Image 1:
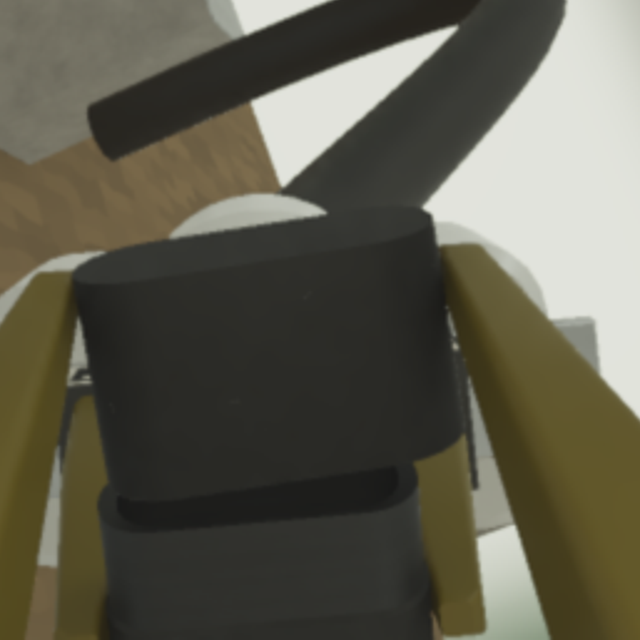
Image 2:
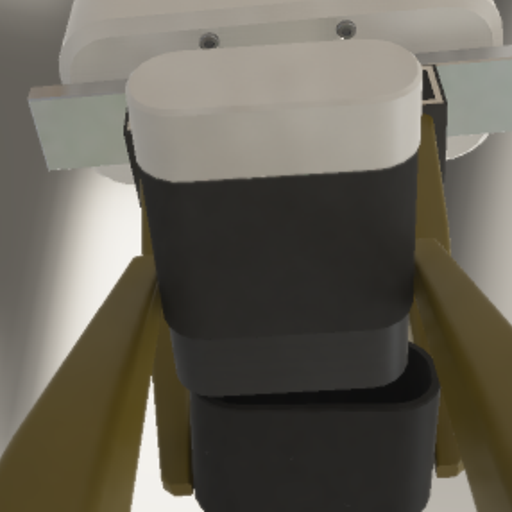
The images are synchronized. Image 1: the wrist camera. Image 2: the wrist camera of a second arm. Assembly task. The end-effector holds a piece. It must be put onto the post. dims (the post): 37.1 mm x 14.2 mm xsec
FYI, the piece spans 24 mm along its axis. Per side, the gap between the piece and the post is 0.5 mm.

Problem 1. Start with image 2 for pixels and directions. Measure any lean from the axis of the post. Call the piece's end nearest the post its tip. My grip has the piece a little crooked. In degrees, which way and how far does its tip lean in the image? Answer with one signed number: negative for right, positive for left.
-4°
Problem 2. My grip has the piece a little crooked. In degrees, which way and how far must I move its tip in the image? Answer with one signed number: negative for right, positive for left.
4°
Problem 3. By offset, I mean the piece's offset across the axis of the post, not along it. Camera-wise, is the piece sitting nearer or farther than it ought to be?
farther
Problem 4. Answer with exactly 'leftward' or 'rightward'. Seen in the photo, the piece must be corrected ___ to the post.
leftward
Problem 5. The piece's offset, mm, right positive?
4 mm
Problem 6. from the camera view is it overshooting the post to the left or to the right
to the right
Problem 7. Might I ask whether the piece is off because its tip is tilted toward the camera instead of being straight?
No
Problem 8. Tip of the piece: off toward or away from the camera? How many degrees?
Away, 9°
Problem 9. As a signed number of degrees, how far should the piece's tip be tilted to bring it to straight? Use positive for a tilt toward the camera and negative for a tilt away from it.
+9°
